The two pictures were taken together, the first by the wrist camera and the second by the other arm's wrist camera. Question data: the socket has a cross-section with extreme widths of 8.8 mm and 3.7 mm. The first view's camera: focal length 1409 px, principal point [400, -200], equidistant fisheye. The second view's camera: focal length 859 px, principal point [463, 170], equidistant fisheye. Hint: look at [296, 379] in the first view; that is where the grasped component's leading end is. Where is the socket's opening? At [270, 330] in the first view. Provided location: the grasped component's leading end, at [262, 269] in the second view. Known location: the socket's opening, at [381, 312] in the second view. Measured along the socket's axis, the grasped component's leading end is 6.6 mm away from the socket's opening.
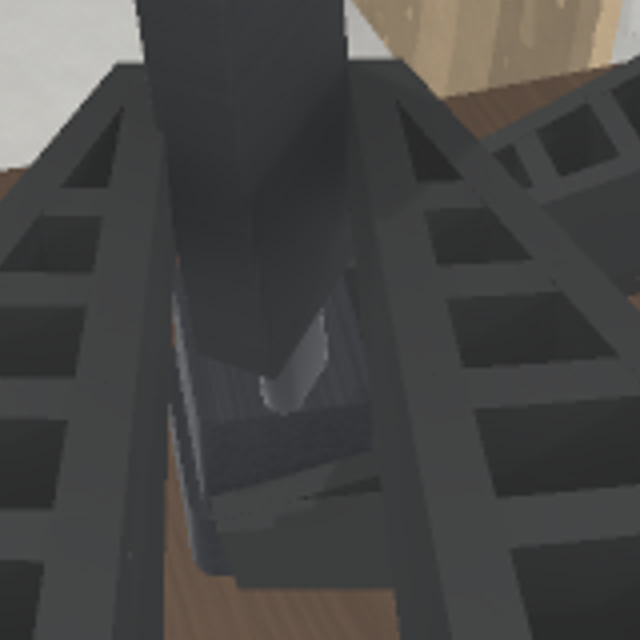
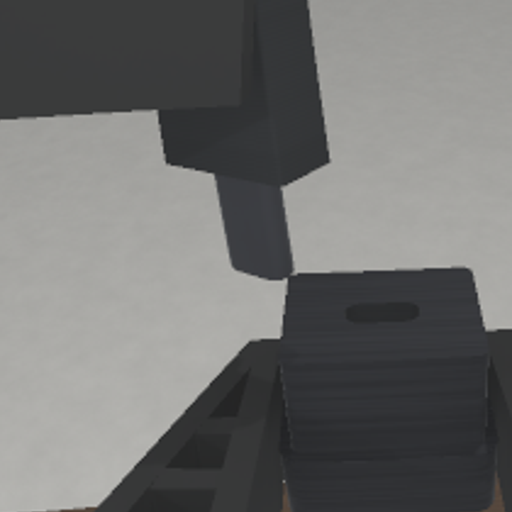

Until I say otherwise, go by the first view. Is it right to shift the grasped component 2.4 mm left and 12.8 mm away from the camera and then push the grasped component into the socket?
No. Tilt the grasped component's tail end 5.2° right and 4.9° away from the camera, pivoting on its tip. Roll it 37.2° counterclockwise, as seen from its tail end. Then make that move, and guide it straight in.

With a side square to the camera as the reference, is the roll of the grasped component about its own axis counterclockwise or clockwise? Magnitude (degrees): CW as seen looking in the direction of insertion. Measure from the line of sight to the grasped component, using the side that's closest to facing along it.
32.8° clockwise

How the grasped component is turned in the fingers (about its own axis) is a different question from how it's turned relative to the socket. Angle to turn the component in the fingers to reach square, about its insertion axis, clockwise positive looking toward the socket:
-28.9°

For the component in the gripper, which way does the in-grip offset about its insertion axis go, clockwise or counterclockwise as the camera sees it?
clockwise
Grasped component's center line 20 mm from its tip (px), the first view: [275, 231]
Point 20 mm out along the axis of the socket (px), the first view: [269, 179]
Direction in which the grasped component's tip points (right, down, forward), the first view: [0.04, 0.87, 0.49]
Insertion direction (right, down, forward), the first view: [-0.05, 0.91, 0.40]
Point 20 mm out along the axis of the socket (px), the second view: [375, 154]
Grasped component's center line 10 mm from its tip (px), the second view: [248, 185]
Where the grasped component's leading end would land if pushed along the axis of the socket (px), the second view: [268, 317]
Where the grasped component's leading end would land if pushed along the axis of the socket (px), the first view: [296, 425]
